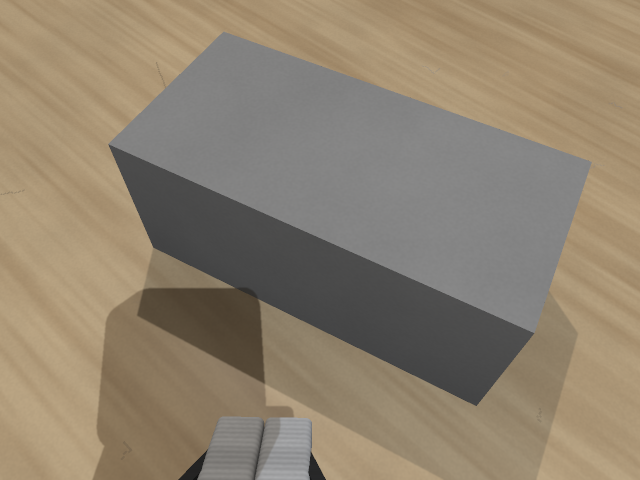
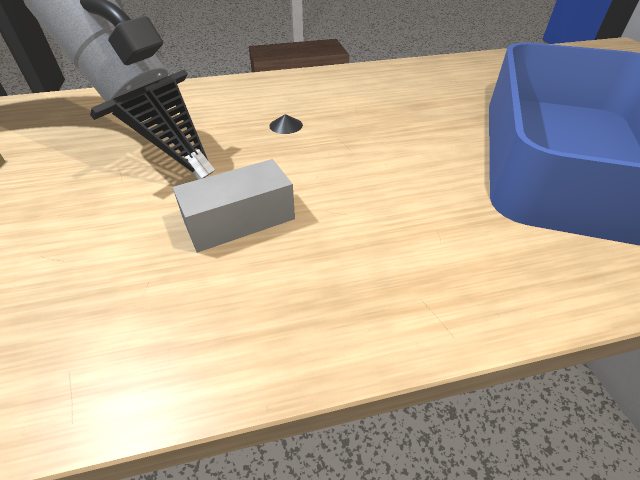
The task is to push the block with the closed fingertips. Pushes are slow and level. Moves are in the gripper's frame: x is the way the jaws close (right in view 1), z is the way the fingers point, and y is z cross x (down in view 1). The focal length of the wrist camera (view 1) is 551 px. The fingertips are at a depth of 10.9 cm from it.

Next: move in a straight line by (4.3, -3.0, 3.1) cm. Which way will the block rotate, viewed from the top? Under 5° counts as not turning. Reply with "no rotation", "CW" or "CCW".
CCW

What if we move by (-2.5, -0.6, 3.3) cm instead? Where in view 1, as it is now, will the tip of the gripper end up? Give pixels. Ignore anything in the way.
(178, 341)

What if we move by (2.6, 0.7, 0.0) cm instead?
(393, 469)
